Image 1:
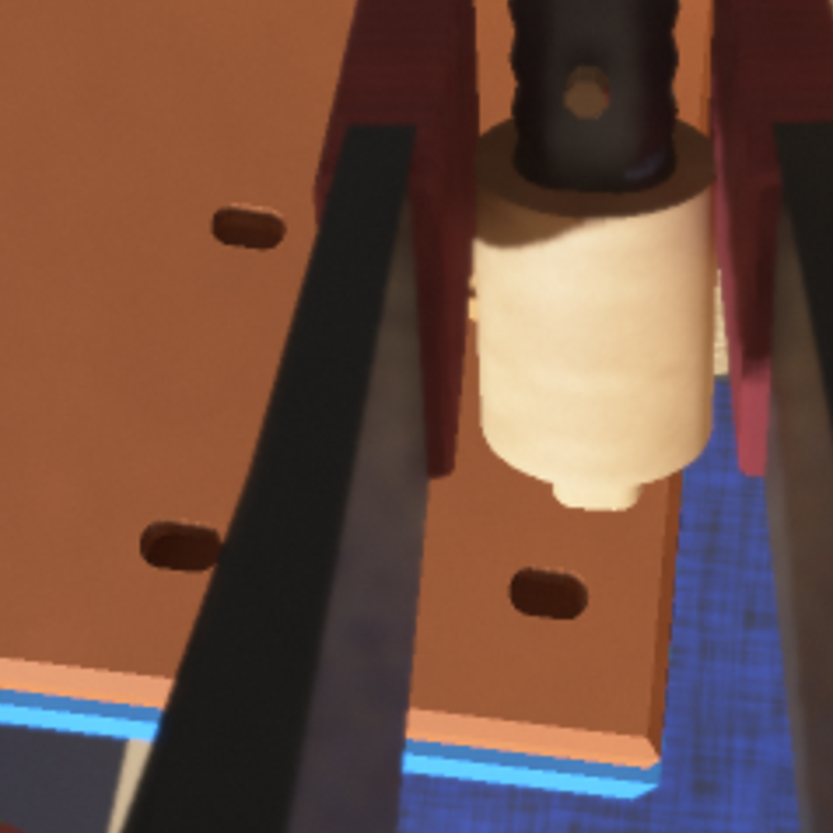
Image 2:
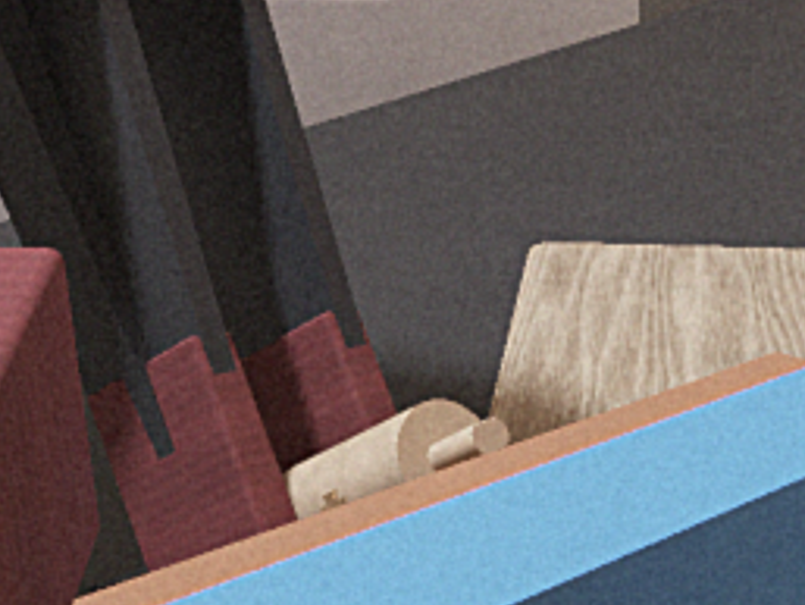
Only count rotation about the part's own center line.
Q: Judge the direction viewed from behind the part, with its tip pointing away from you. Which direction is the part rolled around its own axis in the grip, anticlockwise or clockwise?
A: Clockwise

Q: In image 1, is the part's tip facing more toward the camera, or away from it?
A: Away

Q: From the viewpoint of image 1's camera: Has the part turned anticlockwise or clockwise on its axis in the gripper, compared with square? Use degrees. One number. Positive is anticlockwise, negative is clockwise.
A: -6

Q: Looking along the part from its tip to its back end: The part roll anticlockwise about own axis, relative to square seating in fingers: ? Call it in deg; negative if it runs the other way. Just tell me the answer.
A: 6

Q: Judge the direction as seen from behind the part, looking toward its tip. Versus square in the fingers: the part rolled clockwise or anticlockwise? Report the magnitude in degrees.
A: 6° clockwise
